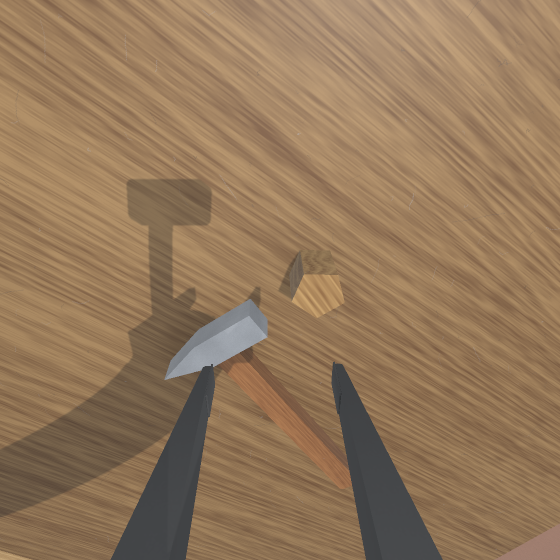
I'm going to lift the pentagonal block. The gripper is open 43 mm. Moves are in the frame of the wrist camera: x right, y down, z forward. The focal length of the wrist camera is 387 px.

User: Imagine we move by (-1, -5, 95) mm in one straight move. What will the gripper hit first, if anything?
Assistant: Nothing

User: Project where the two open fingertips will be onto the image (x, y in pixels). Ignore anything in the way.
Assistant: (238, 328) and (309, 327)
